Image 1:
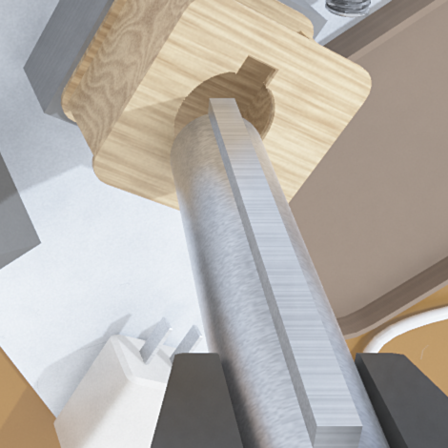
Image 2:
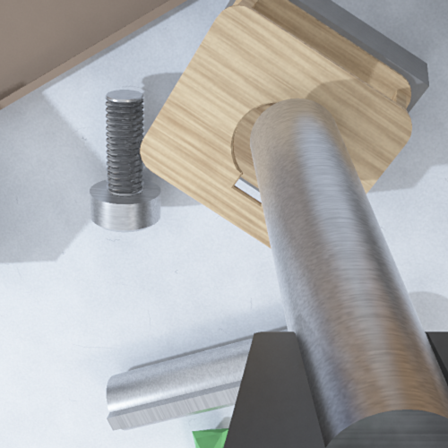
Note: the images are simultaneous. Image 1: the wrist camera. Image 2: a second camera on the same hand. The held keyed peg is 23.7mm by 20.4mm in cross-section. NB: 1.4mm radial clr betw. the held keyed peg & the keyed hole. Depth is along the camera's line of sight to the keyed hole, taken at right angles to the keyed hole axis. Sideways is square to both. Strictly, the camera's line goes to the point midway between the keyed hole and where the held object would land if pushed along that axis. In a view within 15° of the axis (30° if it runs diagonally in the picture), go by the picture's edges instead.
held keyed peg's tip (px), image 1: [216, 155]
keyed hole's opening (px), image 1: [224, 120]
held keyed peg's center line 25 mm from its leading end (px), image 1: [233, 211]
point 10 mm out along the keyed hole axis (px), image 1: [241, 143]
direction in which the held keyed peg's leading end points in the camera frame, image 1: [0.00, -0.53, 0.85]
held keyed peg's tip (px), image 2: [293, 139]
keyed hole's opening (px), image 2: [279, 149]
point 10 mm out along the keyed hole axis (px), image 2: [274, 163]
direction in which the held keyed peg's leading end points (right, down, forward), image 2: [0.00, -0.53, 0.85]
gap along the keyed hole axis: 6.1 mm
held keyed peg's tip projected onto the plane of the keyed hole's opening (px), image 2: [296, 131]
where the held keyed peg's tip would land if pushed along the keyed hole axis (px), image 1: [206, 141]
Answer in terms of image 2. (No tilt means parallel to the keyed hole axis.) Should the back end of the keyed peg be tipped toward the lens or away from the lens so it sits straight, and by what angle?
Toward the lens, 2°
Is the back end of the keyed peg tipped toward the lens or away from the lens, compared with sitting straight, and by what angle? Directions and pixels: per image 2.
Away from the lens, 2°
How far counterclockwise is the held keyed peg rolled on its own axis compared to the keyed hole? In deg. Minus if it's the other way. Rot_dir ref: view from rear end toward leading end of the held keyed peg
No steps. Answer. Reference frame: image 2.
29
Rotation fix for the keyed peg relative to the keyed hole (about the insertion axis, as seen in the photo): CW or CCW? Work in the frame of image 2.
CW
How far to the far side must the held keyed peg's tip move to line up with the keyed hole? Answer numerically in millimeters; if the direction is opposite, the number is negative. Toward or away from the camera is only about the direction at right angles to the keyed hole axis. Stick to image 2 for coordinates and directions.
5.7
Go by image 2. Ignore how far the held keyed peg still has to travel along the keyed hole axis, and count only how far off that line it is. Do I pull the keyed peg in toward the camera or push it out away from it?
Push it out away from the camera, 5.7 mm.
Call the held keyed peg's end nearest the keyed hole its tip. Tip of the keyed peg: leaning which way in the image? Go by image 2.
Left
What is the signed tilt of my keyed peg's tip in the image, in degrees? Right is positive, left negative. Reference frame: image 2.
-16°
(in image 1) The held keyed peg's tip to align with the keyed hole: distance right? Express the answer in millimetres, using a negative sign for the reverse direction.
5.9
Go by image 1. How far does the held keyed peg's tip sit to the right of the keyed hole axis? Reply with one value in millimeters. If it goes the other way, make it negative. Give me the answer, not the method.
-5.9
